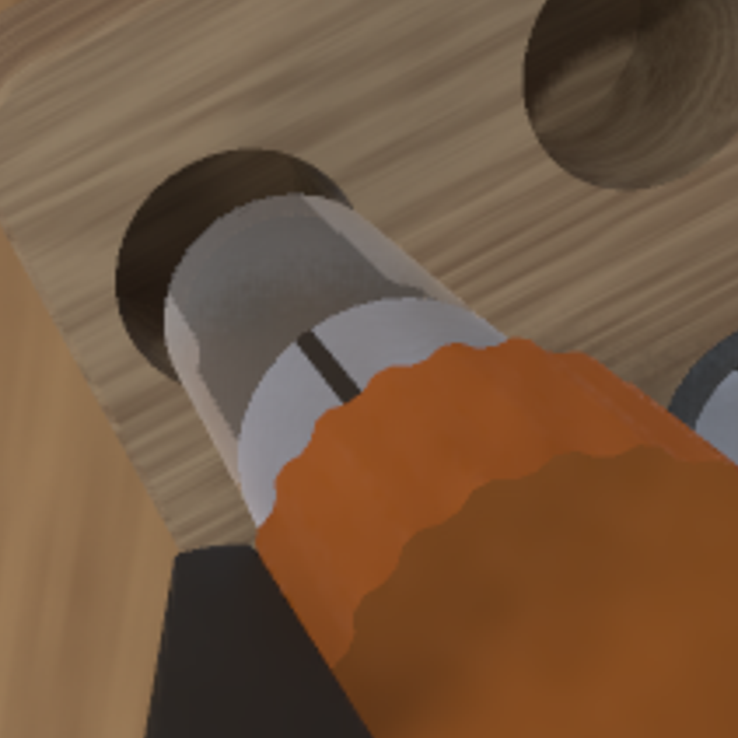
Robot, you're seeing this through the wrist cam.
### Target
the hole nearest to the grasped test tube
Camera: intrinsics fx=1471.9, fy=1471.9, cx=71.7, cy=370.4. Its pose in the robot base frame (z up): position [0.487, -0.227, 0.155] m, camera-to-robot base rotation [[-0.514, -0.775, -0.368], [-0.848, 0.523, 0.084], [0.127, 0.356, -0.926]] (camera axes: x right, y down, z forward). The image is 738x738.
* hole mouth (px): (242, 275)
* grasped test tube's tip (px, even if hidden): (281, 310)
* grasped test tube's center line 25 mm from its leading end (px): (381, 435)
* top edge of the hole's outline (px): (247, 148)
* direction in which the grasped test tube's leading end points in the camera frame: [-0.13, -0.36, 0.92]
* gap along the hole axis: 13 mm
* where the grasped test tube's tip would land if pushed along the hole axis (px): (242, 261)
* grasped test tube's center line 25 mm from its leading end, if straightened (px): (382, 433)
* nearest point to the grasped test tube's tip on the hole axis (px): (281, 325)

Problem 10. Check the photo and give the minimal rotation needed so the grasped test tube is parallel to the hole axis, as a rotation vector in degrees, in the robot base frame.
[0, 0, 0]

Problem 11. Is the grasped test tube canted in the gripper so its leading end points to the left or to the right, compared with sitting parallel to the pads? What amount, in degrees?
0 degrees

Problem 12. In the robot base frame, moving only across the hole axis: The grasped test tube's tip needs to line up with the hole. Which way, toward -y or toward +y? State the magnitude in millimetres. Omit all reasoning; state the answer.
1 mm +y

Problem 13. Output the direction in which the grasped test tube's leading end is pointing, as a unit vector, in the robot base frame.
[0.00, 0.00, -1.00]

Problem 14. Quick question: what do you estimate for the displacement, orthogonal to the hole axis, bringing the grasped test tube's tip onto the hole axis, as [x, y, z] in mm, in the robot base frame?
[-1.1, 0.6, 0.0]

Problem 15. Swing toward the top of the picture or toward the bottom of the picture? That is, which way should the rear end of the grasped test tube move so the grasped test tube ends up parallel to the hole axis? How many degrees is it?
0 degrees

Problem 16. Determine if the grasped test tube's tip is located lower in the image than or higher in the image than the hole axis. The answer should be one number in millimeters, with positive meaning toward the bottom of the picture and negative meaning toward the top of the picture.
-1

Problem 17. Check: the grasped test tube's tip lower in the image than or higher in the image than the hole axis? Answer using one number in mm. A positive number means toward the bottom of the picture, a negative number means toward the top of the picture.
-1
